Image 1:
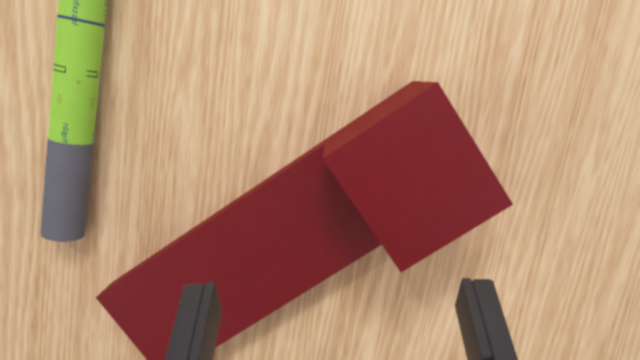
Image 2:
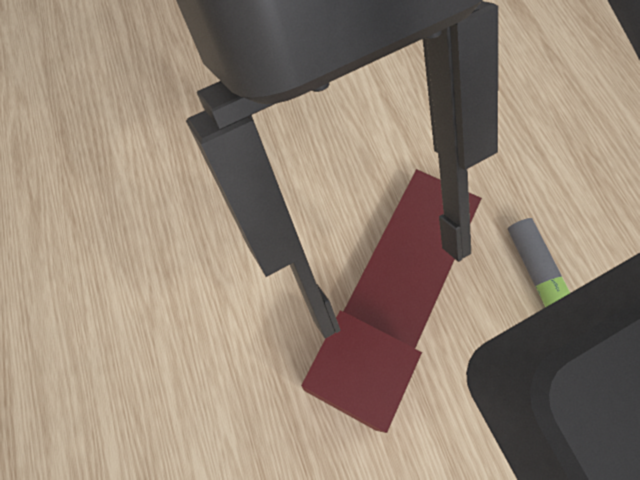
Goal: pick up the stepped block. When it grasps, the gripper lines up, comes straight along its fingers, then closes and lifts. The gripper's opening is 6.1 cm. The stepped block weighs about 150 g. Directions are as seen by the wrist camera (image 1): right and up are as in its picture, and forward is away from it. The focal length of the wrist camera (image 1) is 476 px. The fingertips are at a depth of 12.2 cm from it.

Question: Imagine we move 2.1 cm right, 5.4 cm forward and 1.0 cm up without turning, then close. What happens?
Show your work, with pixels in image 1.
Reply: Open fingertips: (306, 232) and (472, 229)
Their height above the table: 2.4 cm
Way in: clear.
The fingers overlap it by 2.3 cm from their tips.
They meet a corner or a slope.
That's too steep for friction to hold.
Answer: It slips out as the fingers close.

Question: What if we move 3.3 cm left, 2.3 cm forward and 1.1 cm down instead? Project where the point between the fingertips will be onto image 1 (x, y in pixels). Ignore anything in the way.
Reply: (227, 312)

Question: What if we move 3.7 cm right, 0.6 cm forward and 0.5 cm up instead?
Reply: (473, 270)
